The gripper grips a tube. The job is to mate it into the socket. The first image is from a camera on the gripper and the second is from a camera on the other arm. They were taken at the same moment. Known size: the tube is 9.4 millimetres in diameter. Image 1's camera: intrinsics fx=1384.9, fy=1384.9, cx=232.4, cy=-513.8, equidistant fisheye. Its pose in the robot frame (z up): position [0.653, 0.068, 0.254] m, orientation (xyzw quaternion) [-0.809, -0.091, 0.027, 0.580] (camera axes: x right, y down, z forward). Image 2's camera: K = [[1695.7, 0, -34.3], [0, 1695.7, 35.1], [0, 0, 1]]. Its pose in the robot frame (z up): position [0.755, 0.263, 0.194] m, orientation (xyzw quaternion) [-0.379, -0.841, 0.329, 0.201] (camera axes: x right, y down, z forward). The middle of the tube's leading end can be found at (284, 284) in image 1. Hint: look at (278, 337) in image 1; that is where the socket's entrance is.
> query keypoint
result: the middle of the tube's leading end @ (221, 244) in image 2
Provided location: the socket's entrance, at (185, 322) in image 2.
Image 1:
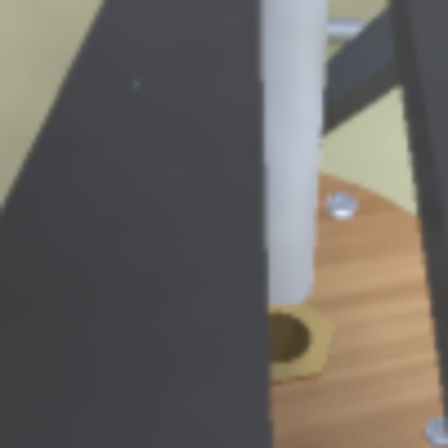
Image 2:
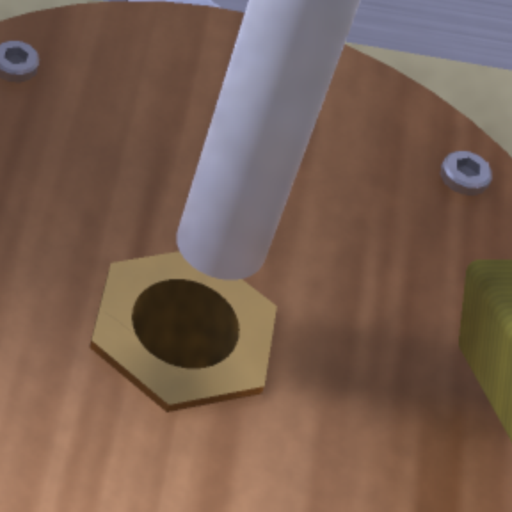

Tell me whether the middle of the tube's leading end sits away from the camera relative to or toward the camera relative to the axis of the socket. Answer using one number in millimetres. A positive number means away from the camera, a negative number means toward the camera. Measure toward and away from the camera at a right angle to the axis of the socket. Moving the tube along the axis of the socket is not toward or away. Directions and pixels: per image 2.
0
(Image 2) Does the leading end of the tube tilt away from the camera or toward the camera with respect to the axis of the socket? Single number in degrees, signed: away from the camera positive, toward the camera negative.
-3.4
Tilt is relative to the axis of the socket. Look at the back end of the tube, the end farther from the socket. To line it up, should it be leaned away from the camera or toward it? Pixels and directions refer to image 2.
Toward it
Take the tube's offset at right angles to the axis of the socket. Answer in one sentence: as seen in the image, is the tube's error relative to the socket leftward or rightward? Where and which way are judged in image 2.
Its error is rightward.
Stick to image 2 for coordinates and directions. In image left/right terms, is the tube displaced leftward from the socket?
No
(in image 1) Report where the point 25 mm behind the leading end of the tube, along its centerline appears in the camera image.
(288, 192)
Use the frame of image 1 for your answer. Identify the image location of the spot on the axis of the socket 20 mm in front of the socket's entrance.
(287, 271)
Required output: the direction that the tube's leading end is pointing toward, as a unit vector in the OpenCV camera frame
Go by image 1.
[0.00, 0.95, 0.32]
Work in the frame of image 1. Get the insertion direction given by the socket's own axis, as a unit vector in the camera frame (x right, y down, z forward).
[-0.06, 0.94, 0.33]
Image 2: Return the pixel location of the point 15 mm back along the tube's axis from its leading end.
(255, 143)
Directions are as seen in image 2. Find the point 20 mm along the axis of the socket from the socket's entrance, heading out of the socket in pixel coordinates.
(220, 207)
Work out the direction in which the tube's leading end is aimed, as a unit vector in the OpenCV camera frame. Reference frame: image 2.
[-0.12, 0.74, 0.66]
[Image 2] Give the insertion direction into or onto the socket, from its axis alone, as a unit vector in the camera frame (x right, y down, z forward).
[-0.09, 0.71, 0.70]
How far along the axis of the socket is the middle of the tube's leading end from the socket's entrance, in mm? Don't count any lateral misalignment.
15 mm
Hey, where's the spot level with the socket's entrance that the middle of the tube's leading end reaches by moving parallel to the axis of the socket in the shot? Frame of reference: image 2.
(195, 327)
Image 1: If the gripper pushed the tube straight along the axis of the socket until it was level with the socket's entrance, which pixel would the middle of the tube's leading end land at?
(277, 332)
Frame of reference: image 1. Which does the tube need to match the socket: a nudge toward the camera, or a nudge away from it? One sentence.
It needs a nudge toward the camera.
